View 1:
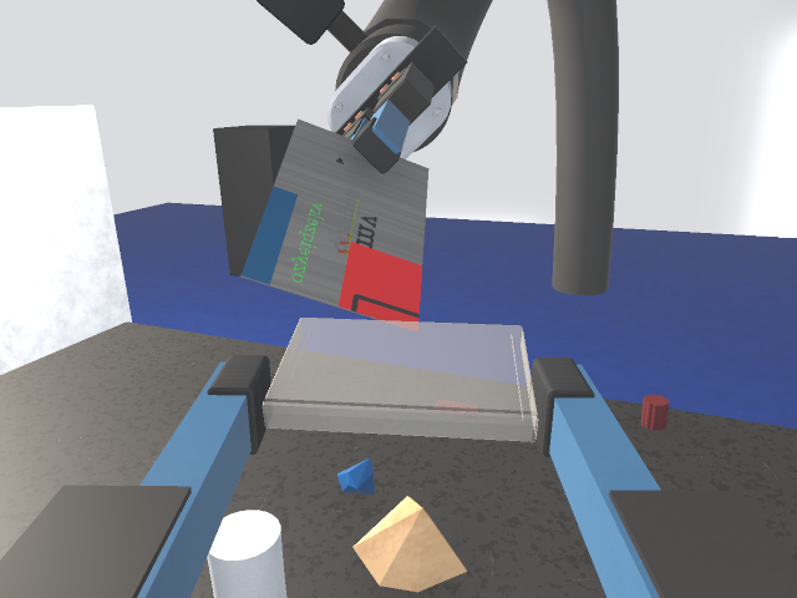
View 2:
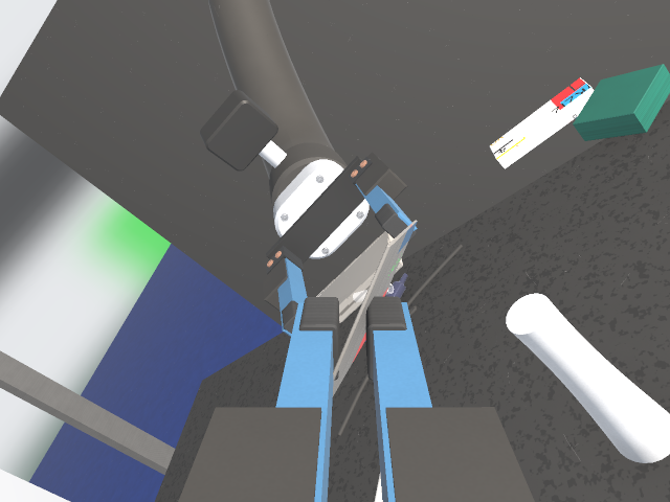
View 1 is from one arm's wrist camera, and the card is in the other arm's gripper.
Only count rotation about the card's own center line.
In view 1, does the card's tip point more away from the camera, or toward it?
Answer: toward
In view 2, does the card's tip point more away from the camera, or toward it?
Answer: away
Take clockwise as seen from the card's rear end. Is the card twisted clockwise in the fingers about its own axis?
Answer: yes
